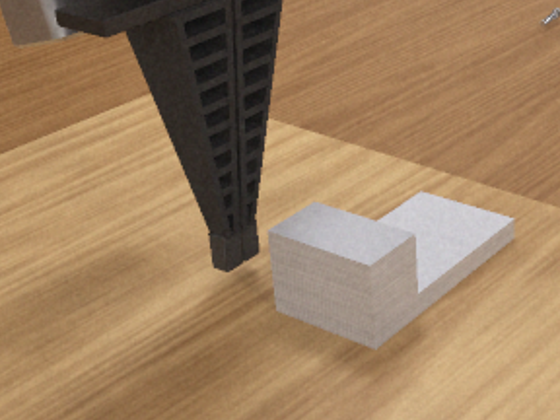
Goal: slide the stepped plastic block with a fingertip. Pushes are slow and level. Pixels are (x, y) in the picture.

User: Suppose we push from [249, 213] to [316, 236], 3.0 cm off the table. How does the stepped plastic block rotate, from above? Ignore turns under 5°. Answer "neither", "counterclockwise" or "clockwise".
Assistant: counterclockwise
